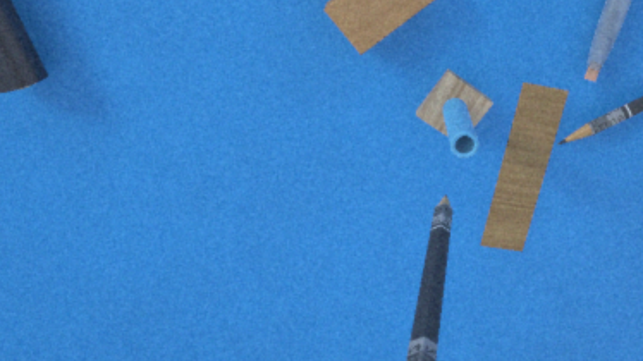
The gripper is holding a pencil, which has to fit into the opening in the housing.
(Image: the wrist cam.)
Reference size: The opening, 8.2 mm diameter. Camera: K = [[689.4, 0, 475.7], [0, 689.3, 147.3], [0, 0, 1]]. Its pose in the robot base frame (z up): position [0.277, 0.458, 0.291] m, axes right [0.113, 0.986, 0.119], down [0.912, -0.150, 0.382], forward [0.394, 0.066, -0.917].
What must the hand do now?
Tilt the pencil's tail end 6° right and 8° farther from the camera, pivoting on its leading end. Shift the pencil 11.7 mm right and 6.4 mm closer to the camera. Then guide it straight in.
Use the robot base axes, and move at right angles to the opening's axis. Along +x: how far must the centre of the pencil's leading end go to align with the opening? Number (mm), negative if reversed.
-7.3
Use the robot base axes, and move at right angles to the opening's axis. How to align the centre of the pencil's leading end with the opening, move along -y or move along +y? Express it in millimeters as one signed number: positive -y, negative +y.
-11.2
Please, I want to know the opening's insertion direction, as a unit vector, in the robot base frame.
[0.00, 0.00, -1.00]
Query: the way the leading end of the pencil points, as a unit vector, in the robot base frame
[0.13, 0.11, -0.99]
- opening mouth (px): (464, 145)
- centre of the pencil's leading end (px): (445, 195)
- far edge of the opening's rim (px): (466, 154)
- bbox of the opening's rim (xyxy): [455, 136, 474, 154]
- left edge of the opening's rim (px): (455, 147)
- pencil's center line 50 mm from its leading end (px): (437, 250)
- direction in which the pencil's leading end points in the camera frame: [0.01, -0.28, 0.96]
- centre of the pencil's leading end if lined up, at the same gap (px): (472, 174)
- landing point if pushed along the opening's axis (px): (440, 165)
